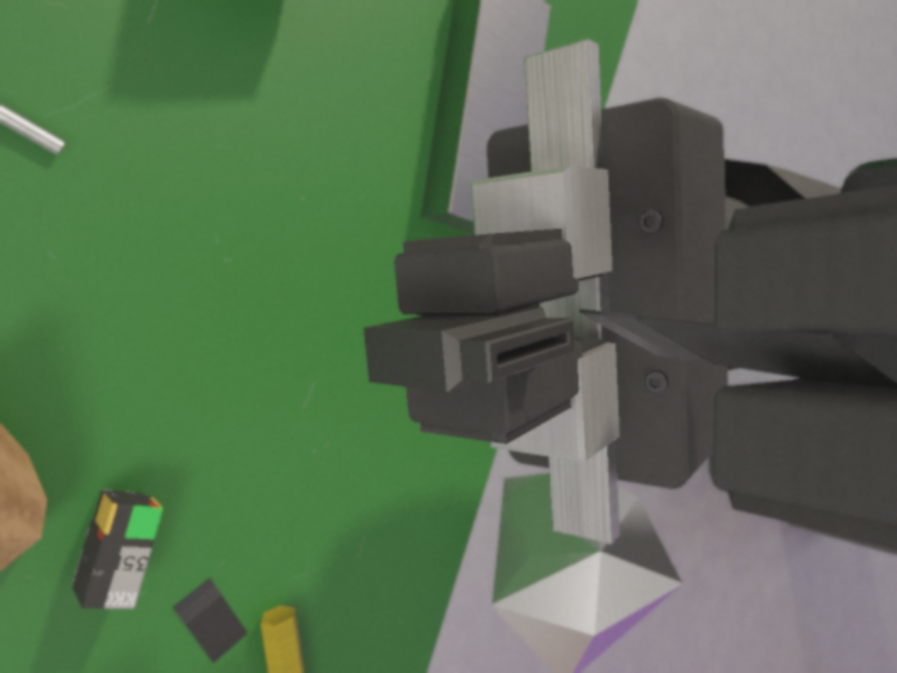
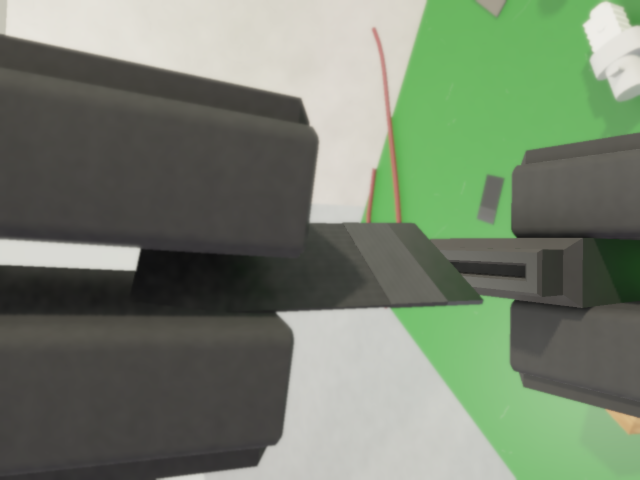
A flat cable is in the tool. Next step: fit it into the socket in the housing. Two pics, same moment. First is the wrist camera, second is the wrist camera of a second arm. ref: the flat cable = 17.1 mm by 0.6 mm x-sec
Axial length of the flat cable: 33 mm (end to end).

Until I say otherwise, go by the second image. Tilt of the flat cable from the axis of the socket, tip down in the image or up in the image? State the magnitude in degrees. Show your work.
Tip at (443, 258)
30 mm back along its center line: (172, 261)
If it were straight, that would be at (185, 259)
The difference has a component of 0.5 px down in the image
At about 11.21 px/mm, that's 0.5 / 11.21 = 0.0 mm
Its rear end leans asin(0.0 / 30) = 0° that way
So: 0°

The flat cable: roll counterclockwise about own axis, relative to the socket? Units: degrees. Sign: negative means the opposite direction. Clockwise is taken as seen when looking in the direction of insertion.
-29

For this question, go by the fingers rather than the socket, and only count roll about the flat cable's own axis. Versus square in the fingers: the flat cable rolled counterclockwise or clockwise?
clockwise

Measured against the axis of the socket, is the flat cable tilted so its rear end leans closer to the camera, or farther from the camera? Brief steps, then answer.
If it were straight, the flat cable would be seen about 42° from end-on
It's seen about 60° from end-on
Its rear end leans 60 - 42 = 18° farther from the camera, so its tip points closer to the camera
So: farther

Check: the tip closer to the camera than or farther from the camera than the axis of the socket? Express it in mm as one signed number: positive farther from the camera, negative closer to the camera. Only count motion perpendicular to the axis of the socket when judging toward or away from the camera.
-5.8

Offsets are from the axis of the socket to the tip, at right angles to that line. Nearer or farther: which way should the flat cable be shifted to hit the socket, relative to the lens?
Farther

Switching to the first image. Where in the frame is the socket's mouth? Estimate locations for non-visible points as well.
(535, 348)

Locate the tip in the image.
(620, 333)

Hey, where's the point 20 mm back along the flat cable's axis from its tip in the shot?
(749, 351)

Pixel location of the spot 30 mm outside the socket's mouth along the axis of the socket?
(755, 361)

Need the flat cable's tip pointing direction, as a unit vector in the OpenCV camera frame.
[-0.50, -0.11, 0.86]

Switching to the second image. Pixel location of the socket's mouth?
(463, 268)

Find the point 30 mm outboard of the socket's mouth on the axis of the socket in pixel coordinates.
(271, 272)

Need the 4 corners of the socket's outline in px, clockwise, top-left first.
(416, 260), (524, 265), (524, 278), (416, 270)

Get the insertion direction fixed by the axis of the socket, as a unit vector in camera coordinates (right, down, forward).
[0.84, 0.02, 0.55]

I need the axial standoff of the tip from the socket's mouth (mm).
10.6

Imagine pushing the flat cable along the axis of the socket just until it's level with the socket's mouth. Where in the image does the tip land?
(500, 257)

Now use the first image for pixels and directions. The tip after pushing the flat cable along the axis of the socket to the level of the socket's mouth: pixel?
(556, 330)

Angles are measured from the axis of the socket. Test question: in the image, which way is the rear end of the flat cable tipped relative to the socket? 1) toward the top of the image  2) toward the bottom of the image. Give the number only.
2

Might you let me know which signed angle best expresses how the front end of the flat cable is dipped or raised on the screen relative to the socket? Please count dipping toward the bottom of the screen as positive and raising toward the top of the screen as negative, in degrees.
-5°
